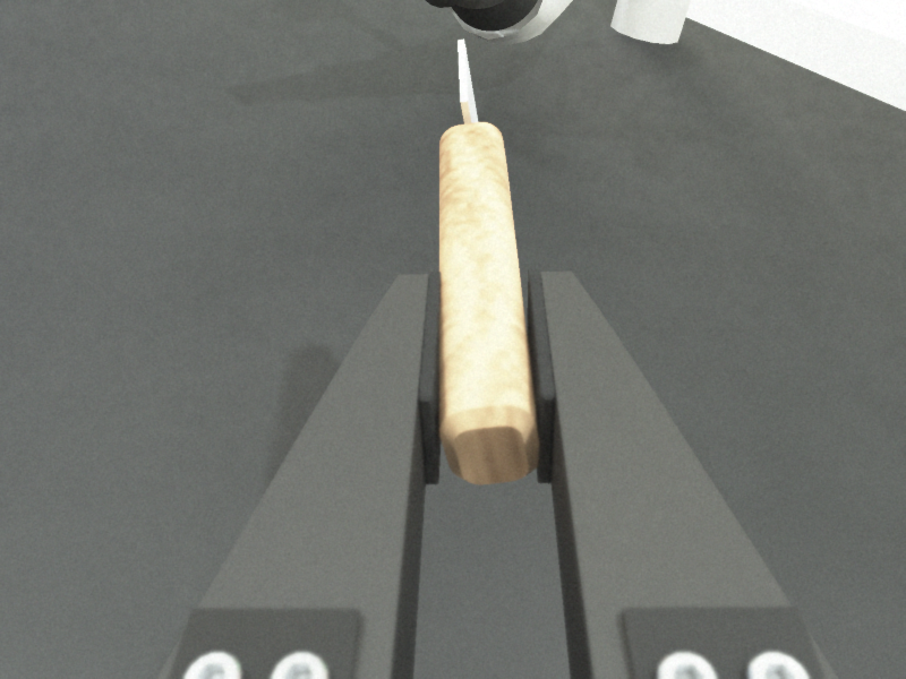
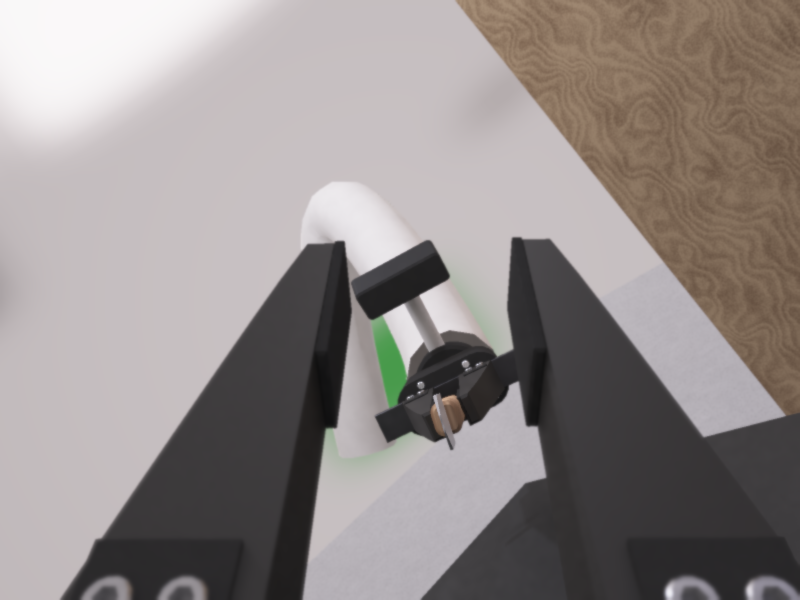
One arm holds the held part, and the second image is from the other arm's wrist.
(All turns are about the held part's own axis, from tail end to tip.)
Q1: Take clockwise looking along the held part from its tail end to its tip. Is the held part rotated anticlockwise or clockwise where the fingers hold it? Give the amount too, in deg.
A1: 8° anticlockwise

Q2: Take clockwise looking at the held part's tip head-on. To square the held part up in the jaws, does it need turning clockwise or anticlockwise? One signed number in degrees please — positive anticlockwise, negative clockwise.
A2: 8

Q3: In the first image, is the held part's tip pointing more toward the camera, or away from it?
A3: Away
